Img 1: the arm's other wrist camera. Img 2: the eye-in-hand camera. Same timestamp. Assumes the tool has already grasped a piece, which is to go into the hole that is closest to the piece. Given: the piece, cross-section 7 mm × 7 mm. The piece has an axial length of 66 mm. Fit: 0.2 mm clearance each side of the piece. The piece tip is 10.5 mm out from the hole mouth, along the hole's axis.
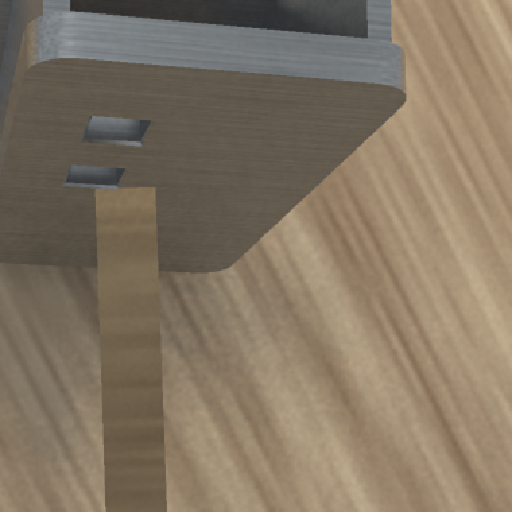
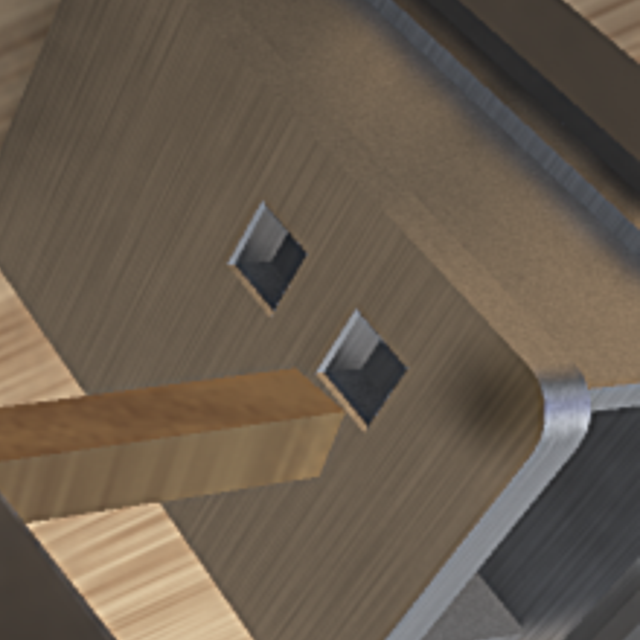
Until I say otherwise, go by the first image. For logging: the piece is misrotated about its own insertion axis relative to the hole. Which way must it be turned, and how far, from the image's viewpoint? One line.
clockwise 10 degrees

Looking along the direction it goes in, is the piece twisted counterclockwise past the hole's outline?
Yes.

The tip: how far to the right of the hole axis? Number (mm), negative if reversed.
0.9

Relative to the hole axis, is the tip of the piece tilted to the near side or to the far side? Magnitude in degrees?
0°

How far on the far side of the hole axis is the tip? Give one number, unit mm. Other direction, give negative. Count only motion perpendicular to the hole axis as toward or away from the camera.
-5.6
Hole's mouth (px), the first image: [117, 131]
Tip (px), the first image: [124, 198]
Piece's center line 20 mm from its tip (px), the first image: [130, 362]
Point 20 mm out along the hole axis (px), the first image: [117, 287]
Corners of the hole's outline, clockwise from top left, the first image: [93, 117], [152, 121], [140, 145], [83, 140]
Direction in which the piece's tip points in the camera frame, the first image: [-0.03, -1.00, 0.07]
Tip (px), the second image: [307, 422]
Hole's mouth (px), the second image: [360, 371]
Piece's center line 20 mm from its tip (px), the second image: [120, 449]
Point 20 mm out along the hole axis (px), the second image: [188, 389]
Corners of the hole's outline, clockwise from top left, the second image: [356, 315], [403, 369], [364, 426], [319, 373]
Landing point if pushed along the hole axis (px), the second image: [396, 411]
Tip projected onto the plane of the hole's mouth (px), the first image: [124, 113]

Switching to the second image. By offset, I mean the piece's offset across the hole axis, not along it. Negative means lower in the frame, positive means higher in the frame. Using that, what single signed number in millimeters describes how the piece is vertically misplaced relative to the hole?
-4.1 mm

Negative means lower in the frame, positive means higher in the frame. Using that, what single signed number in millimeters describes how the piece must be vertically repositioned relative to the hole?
+4.1 mm
